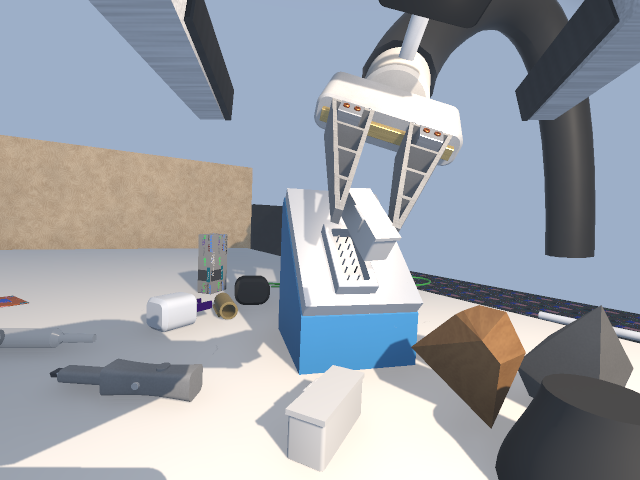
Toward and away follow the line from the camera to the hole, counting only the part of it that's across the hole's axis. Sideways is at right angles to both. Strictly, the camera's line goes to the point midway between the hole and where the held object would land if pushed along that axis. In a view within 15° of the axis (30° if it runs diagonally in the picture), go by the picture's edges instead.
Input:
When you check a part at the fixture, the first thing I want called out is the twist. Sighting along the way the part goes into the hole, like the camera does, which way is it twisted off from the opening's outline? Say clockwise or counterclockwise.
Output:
counterclockwise

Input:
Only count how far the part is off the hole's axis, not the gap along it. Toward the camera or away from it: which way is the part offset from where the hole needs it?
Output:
Away

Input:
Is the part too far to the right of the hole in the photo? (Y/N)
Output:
Y

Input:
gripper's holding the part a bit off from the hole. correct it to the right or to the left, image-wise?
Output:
to the left

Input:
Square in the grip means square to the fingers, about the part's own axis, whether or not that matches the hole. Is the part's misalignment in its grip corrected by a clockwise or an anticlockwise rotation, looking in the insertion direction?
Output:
Clockwise

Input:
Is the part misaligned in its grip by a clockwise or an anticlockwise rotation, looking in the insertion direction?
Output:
Anticlockwise

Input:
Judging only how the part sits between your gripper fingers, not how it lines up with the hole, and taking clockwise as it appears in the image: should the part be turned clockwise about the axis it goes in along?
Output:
Yes

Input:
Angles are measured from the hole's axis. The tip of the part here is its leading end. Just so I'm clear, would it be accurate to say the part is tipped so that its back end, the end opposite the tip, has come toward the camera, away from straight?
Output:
No
